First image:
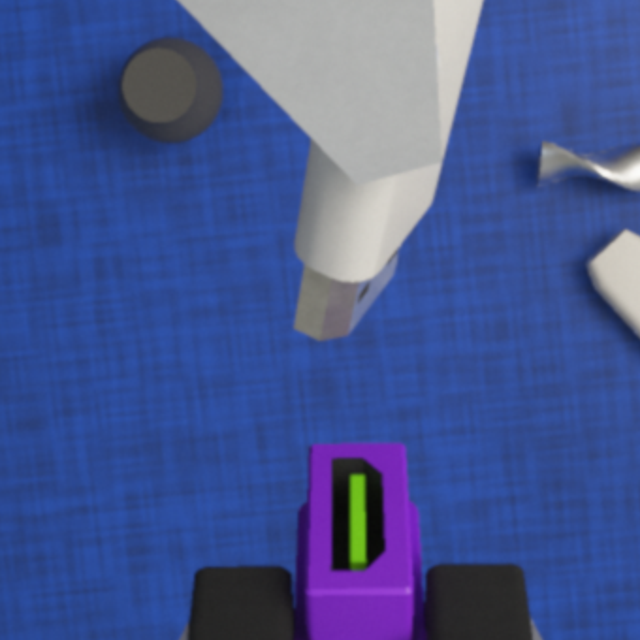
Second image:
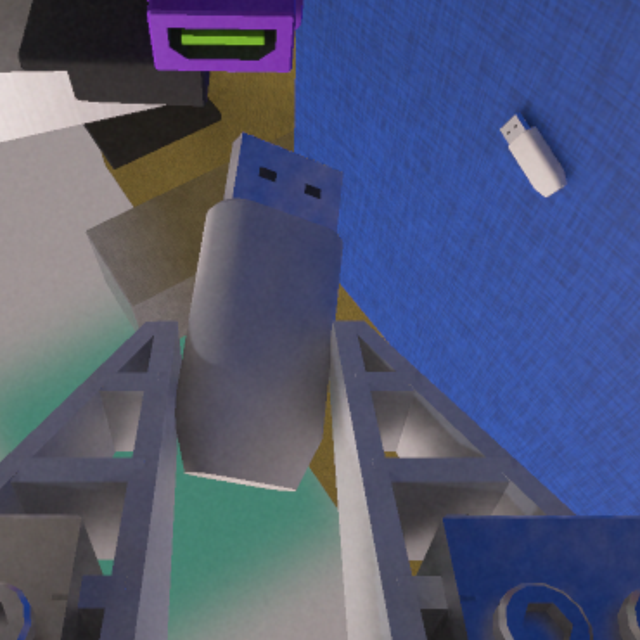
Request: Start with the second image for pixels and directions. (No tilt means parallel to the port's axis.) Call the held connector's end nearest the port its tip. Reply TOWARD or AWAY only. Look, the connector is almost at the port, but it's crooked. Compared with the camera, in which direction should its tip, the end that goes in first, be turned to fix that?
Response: AWAY
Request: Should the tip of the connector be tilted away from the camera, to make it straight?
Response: Yes
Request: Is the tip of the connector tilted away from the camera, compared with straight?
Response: No
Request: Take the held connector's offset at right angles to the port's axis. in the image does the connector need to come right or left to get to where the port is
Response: left
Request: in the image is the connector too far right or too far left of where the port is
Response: too far right
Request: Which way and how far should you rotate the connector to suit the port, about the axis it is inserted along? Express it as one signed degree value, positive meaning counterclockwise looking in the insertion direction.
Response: +27°
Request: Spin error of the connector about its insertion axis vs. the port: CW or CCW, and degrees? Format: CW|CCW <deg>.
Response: CW 27
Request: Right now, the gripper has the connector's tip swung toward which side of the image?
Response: Right
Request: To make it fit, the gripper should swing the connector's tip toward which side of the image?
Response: Left
